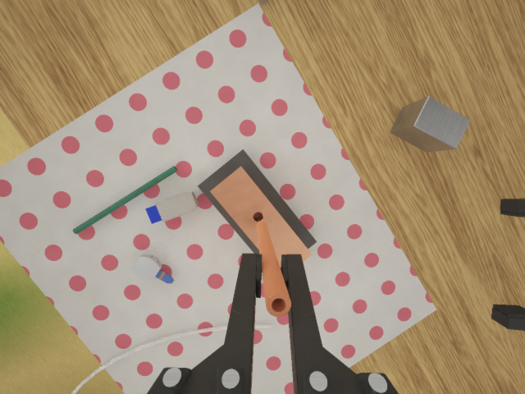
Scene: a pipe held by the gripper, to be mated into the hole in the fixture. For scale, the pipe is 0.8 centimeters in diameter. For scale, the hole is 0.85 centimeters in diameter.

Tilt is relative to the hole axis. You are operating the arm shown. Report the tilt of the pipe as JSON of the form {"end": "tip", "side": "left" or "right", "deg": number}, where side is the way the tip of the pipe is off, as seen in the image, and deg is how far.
{"end": "tip", "side": "right", "deg": 2}
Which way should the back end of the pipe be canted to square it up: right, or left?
It should be canted right.
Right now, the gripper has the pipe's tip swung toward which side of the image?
Right
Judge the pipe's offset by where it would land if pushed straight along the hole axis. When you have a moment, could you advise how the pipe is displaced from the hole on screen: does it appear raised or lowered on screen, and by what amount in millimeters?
Lowered, 3 mm
